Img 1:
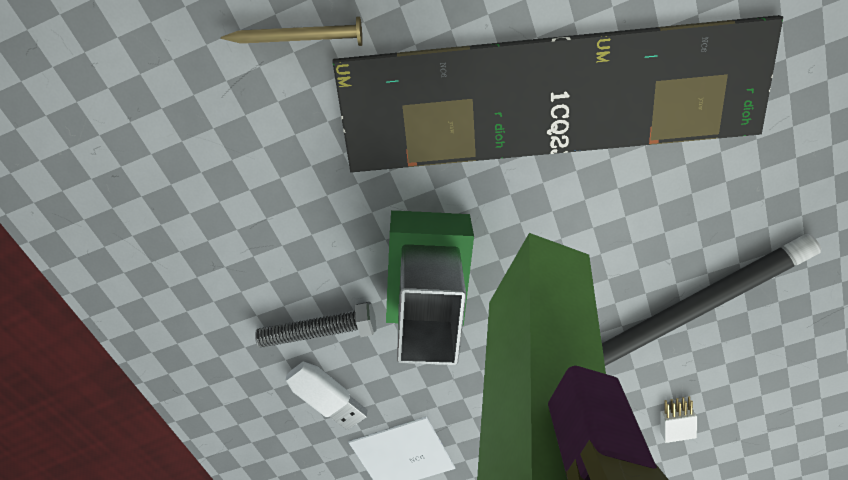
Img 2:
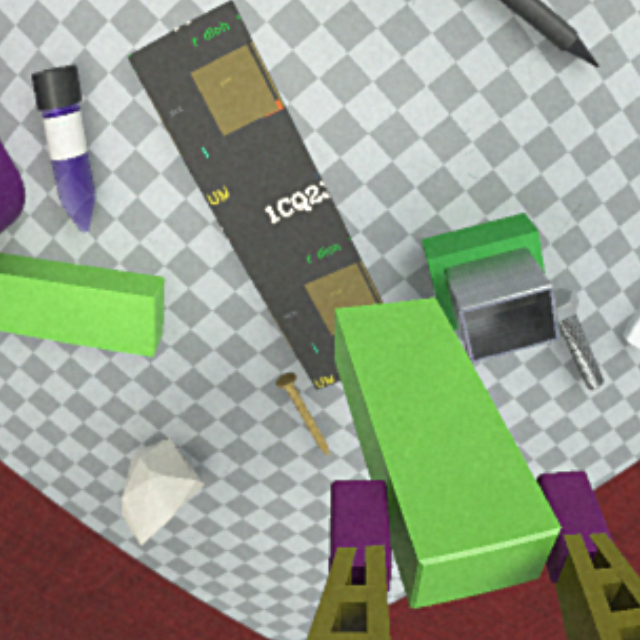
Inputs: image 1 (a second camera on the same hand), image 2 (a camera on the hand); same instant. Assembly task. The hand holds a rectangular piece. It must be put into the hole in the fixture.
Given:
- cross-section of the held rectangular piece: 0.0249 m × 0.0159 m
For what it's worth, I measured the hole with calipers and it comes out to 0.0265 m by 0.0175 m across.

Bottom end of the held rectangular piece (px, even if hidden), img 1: (537, 277)
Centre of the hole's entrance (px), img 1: (430, 328)
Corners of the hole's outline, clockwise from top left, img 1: (404, 292), (462, 295), (454, 362), (400, 360)
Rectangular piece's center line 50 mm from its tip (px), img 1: (541, 446)
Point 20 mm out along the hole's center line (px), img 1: (432, 371)
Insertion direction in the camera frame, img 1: [-0.02, -0.48, 0.88]
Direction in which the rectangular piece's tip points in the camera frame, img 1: [0.13, -0.59, 0.80]
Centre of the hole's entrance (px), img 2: (511, 325)
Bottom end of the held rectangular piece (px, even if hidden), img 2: (383, 328)
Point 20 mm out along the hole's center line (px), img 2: (528, 363)
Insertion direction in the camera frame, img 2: [-0.02, -0.43, 0.90]
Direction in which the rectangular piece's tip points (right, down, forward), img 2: [-0.20, -0.51, 0.84]
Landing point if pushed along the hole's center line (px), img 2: (378, 285)
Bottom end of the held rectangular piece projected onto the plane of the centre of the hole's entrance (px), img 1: (522, 235)
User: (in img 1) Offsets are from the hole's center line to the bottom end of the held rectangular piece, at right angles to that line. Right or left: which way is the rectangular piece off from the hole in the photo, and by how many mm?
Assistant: Right, 31.9 mm
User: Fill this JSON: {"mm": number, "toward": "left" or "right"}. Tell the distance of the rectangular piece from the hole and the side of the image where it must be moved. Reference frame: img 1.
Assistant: {"mm": 31.9, "toward": "left"}
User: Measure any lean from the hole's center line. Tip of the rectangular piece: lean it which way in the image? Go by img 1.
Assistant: Left
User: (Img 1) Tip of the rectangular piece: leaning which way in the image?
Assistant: Right
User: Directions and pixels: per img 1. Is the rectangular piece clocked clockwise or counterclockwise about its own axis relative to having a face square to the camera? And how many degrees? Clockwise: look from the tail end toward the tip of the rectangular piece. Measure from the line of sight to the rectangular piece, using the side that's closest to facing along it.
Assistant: Clockwise, 26°
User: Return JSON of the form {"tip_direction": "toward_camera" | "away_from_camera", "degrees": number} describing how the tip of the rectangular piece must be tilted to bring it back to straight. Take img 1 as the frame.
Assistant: {"tip_direction": "away_from_camera", "degrees": 6}
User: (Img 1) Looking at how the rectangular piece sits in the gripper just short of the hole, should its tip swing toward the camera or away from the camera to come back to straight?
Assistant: Its tip should swing 6° away from the camera.
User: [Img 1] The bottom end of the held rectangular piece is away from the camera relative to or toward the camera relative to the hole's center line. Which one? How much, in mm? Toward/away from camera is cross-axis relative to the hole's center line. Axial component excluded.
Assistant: Toward, 27.8 mm
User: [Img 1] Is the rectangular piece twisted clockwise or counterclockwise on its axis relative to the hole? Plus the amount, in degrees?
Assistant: Clockwise, 16°
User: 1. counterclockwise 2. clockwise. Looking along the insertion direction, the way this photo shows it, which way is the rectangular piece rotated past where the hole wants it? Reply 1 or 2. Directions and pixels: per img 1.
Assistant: 2
